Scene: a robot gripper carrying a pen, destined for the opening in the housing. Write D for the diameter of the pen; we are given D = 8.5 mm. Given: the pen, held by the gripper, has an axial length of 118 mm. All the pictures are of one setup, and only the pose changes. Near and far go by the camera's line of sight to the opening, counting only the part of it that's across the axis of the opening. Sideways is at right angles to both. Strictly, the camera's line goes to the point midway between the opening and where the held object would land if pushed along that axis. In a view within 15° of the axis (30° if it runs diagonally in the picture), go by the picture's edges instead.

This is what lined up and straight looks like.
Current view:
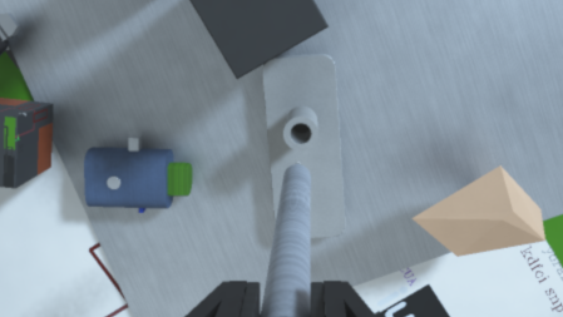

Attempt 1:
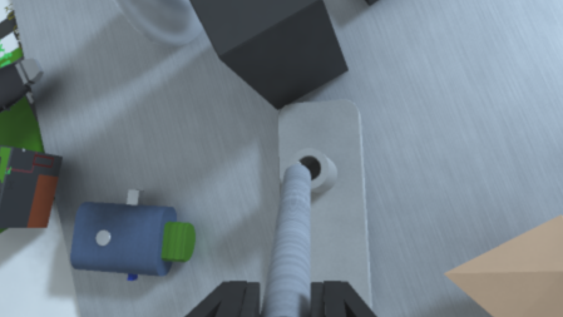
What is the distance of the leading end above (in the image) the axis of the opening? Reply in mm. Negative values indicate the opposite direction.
0.9
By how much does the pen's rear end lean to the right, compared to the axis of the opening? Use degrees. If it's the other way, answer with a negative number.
9
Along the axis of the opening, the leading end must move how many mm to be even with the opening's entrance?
Hard to tell from nearly end-on: about 0 to 18 mm. A look from the side would settle it.

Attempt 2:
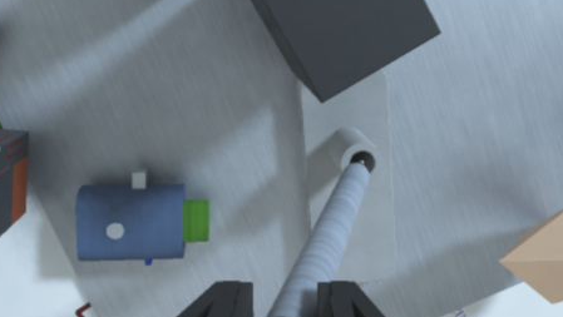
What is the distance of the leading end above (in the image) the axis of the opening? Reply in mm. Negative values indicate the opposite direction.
1.4
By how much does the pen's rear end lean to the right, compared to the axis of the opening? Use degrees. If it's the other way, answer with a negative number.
-19
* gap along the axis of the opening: 2.9 mm

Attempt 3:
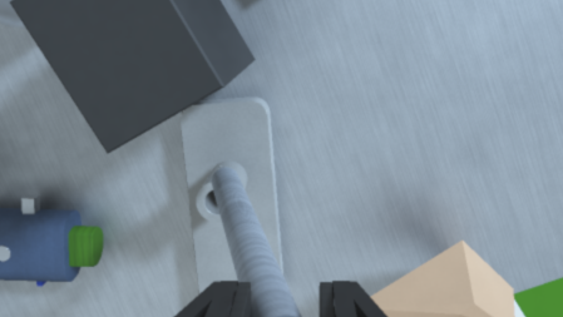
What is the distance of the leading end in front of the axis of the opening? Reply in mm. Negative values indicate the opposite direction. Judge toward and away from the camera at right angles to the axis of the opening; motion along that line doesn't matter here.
12.8
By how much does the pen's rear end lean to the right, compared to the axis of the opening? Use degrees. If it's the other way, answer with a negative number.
12
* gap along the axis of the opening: 2.9 mm
